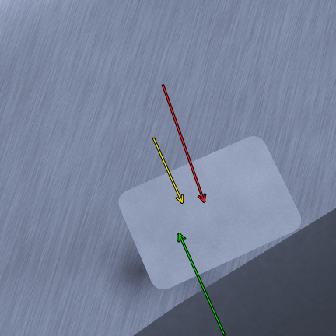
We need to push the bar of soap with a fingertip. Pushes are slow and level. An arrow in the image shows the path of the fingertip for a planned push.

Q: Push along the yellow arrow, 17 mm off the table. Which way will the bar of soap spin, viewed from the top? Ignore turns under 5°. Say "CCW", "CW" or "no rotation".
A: CCW
